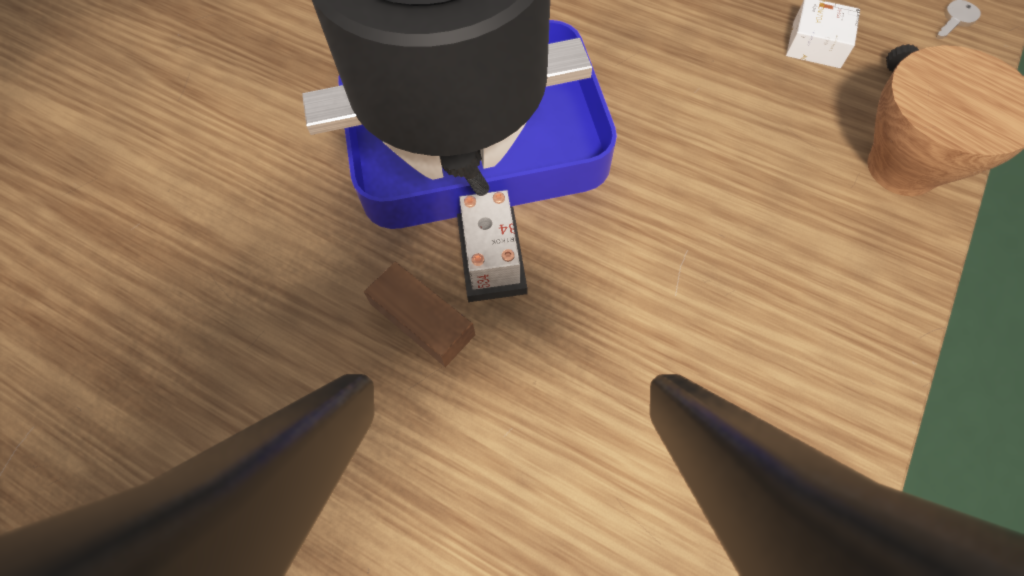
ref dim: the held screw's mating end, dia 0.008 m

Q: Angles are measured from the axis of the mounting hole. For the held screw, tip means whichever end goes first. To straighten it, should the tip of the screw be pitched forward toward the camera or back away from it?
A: The tip should be pitched forward toward the camera.
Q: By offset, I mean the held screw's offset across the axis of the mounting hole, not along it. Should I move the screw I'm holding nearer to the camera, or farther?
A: I should move it farther.
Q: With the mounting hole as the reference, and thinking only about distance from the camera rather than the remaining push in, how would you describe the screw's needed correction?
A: Further from the camera
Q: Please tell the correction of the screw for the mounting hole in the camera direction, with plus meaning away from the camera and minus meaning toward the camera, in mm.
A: +3.6 mm
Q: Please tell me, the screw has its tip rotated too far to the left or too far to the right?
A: Too far to the right.
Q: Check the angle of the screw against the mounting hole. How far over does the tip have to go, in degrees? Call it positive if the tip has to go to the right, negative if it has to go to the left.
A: -14°
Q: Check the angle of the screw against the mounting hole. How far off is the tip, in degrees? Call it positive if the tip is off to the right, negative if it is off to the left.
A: +14°
